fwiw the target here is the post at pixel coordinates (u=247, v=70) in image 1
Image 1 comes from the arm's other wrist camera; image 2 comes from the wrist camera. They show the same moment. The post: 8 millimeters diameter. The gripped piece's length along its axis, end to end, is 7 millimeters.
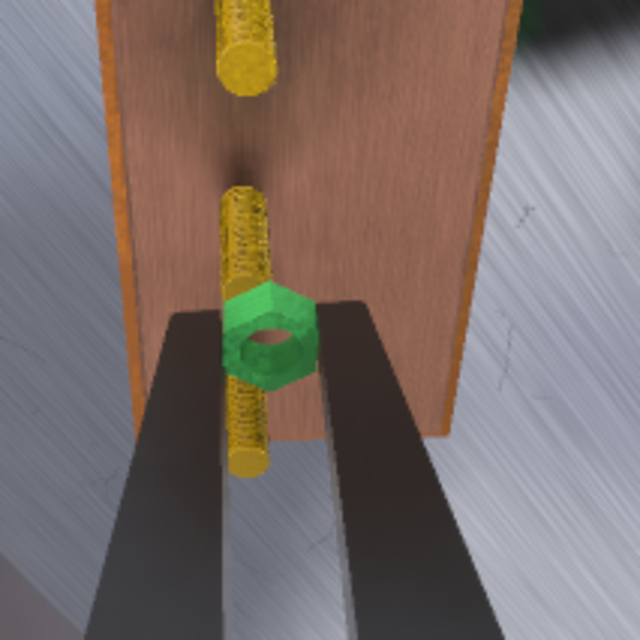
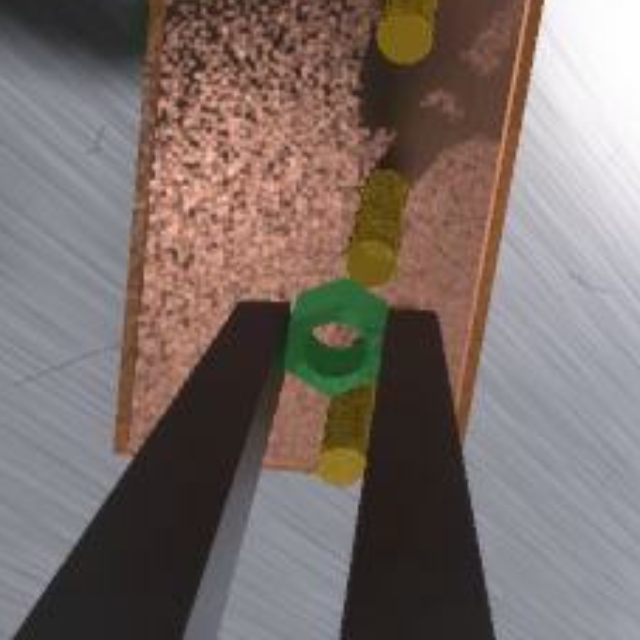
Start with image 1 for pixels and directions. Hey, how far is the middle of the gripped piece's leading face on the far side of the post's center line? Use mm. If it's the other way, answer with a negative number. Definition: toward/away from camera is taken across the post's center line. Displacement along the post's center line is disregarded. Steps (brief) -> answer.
Image 1: leading end at (268, 321), post at (247, 70)
Image 2: leading end at (341, 321), post at (340, 467)
Let g be the gap along the axis, d the offset away from image 1's camera, and s the offset to the right in image 1
s ≈ 0.7 mm
In image 1 it looks 34.4 mm out along the axis: 0.45 g + 0.89 d = 34.4
In image 2 it looks -18.4 mm out along the axis: 0.66 g - 0.75 d + 0.06 s = -18.4
Solving: g = 10.1 mm, d = 33.5 mm
Answer: 33.5
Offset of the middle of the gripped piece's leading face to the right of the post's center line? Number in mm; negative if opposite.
0.7
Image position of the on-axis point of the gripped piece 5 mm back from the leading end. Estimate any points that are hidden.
(270, 344)
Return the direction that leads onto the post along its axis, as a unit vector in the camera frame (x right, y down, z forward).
[-0.07, -0.68, 0.73]
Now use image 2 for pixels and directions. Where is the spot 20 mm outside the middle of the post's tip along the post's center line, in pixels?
(323, 570)
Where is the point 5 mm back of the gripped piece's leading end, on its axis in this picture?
(336, 342)
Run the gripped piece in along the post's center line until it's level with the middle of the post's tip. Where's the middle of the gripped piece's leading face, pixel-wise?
(349, 281)
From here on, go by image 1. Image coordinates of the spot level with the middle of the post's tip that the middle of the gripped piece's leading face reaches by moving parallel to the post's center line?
(266, 278)
